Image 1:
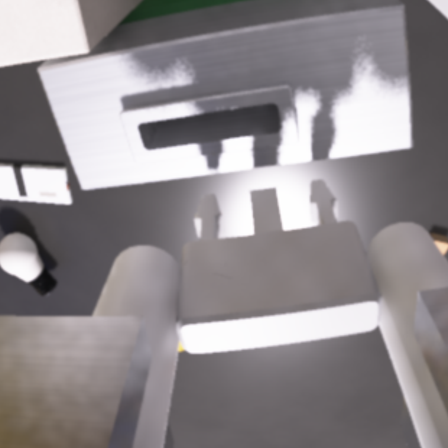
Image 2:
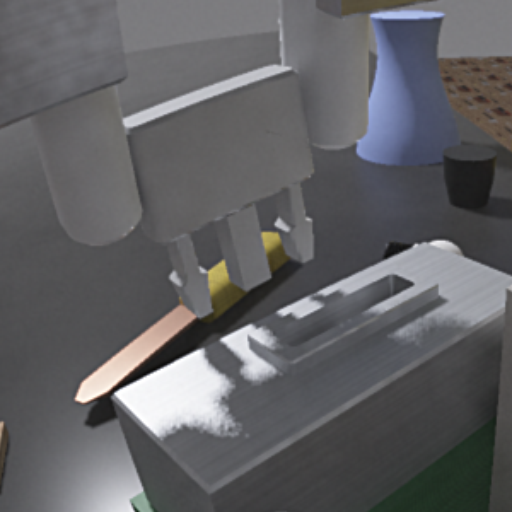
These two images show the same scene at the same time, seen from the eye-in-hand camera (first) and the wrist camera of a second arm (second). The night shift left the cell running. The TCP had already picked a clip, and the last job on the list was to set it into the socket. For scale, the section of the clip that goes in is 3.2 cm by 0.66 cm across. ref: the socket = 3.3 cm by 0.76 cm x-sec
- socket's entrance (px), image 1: [208, 127]
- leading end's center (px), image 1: [264, 198]
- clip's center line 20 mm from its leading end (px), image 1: [271, 253]
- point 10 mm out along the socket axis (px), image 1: [202, 149]
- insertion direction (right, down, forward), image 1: [0.10, -0.48, 0.87]
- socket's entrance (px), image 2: [347, 307]
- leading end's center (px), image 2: [250, 281]
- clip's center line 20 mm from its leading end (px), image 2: [229, 194]
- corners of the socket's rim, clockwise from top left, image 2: [269, 333], [392, 272], [417, 283], [293, 348]
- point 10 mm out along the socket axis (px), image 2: [343, 262]
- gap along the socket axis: 3.3 mm
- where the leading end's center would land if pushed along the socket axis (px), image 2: [252, 295]
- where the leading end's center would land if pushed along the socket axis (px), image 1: [264, 190]
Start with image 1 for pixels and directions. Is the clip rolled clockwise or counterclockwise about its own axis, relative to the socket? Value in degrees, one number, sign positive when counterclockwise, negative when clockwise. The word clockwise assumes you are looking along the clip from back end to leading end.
-3
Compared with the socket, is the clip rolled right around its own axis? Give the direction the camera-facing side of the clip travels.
yes
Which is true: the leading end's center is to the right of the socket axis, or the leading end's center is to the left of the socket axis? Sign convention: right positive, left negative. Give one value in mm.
15.0
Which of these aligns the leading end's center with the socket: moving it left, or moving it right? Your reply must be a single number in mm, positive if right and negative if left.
-15.0
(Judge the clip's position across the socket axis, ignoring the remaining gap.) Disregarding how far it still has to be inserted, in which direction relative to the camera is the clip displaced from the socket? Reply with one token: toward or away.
away
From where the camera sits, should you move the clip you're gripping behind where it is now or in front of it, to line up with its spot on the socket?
In front
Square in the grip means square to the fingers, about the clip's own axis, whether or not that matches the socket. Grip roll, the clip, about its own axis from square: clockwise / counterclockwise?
counterclockwise
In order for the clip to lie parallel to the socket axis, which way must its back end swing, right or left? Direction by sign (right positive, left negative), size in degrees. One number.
-6
